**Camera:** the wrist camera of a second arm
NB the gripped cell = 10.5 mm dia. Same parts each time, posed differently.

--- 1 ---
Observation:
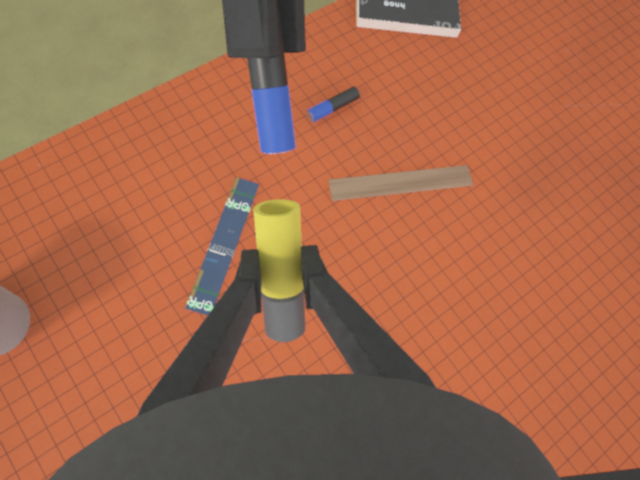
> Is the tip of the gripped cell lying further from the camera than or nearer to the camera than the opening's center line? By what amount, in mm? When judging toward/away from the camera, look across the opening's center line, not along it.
0 mm

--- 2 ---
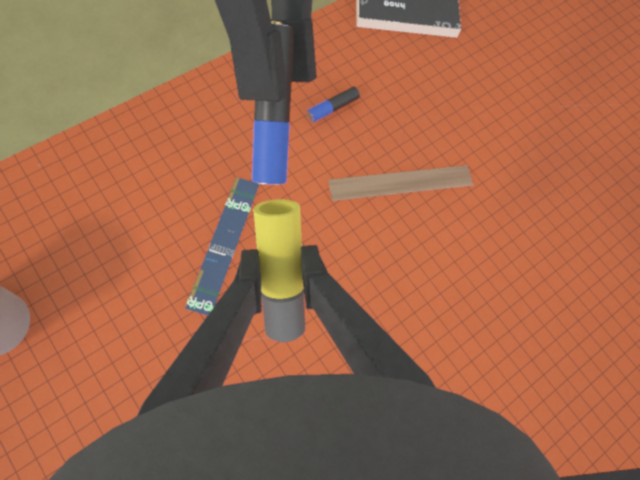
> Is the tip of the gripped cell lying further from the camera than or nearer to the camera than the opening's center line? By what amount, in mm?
0 mm
